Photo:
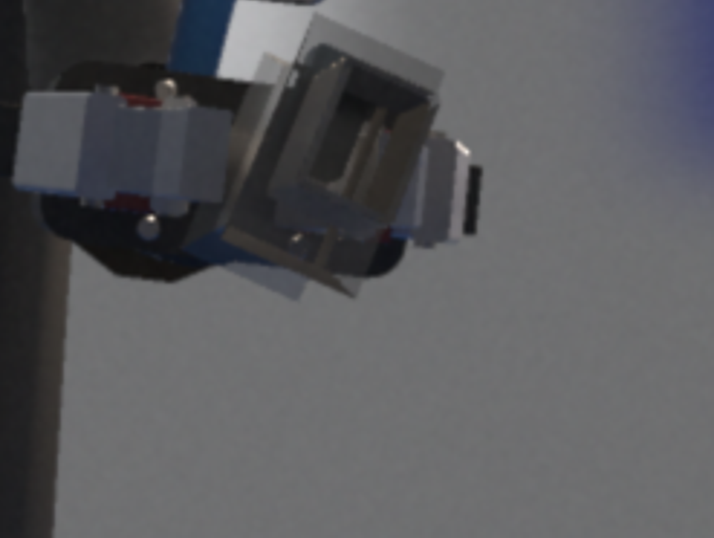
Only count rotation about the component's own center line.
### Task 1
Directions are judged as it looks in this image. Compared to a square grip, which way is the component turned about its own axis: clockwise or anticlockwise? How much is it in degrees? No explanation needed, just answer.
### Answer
Clockwise, 17.0°

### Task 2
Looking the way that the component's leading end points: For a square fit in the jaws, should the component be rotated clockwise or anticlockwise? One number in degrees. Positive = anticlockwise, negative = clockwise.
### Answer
-17.0
